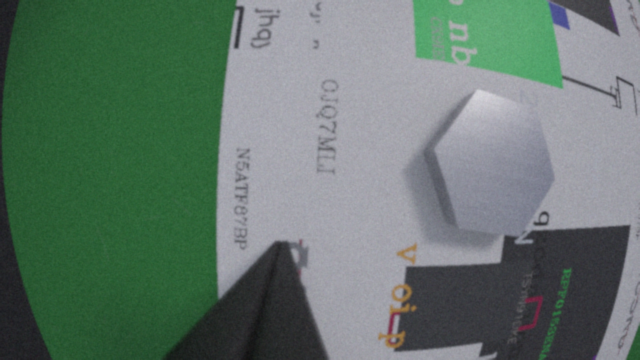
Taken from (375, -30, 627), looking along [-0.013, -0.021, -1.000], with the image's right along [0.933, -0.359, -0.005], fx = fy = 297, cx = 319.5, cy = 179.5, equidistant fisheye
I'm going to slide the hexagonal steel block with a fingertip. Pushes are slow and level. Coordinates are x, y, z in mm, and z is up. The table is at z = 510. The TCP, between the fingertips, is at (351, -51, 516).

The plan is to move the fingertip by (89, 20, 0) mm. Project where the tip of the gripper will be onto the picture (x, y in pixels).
(469, 119)

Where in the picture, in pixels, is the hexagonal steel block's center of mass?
(494, 165)

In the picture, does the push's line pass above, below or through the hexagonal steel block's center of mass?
Above it

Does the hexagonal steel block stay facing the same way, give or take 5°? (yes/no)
no
